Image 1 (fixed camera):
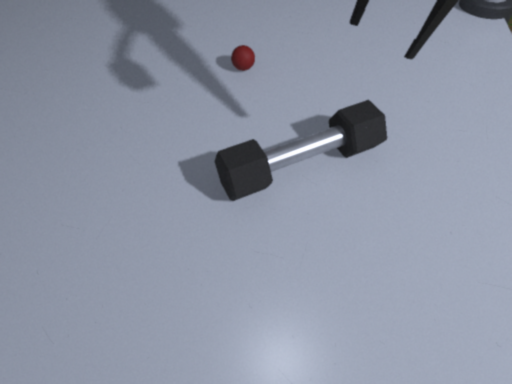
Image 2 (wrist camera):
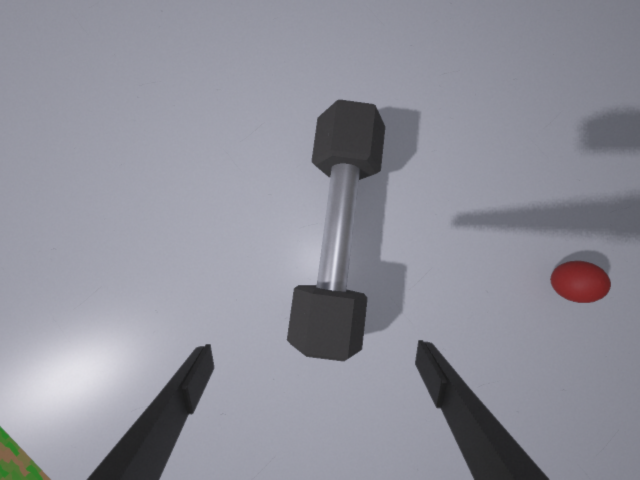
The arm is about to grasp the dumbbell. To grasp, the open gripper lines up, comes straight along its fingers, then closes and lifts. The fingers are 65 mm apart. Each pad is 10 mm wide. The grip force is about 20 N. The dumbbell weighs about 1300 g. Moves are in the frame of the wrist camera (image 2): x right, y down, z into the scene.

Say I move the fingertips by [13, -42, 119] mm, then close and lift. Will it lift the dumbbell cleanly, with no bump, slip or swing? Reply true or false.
false
